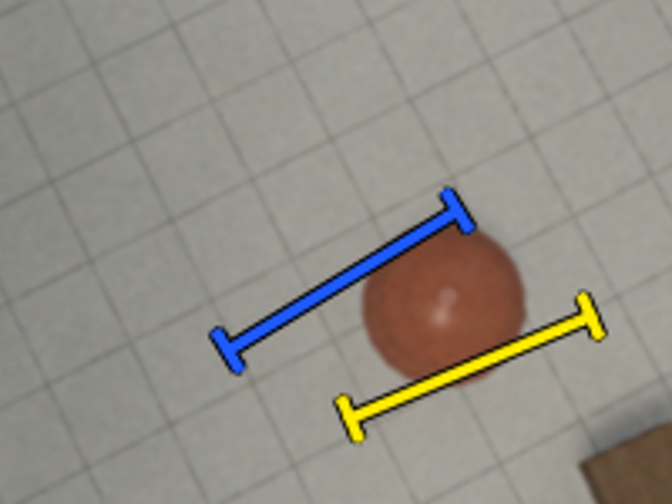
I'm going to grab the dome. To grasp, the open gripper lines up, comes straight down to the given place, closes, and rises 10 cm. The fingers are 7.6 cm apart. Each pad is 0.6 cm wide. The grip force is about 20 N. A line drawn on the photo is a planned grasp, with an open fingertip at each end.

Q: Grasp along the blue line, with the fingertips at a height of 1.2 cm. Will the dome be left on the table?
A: Yes.
